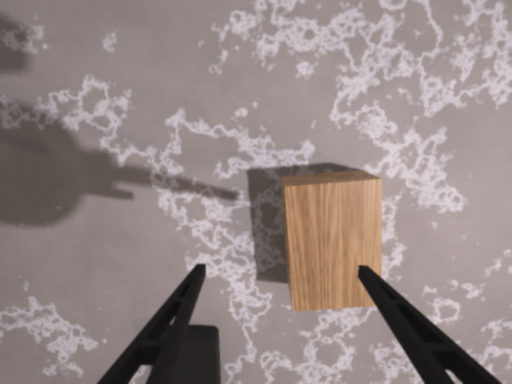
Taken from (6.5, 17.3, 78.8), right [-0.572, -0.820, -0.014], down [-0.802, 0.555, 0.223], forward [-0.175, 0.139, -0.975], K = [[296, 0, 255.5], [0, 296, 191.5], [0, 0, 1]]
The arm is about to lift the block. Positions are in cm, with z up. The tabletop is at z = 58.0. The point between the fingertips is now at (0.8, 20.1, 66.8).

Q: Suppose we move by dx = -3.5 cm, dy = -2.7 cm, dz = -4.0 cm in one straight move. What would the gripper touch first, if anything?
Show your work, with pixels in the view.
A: Path of the gripper's tip: (281, 270) to (349, 258)
Height above the table: 8.8 cm to 4.8 cm
Nothing is in the way.
Answer: Nothing
